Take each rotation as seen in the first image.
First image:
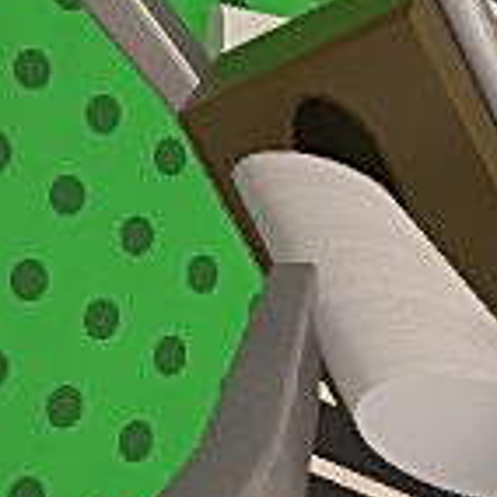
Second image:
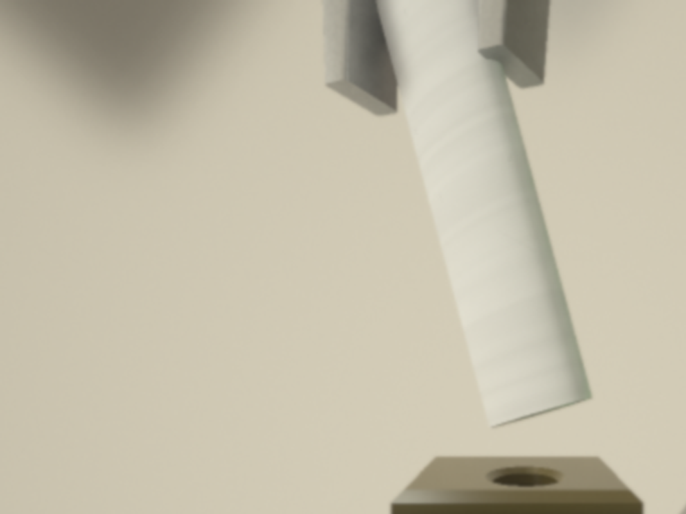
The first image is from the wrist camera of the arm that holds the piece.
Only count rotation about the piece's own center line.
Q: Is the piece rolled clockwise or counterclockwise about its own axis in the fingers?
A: clockwise

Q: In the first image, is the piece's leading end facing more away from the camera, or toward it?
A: away

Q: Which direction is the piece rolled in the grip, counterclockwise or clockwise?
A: clockwise
